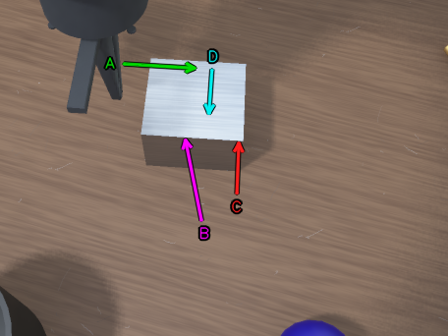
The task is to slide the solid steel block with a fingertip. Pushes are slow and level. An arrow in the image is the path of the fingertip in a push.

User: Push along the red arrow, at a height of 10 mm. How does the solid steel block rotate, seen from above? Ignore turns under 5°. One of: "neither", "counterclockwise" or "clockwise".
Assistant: counterclockwise
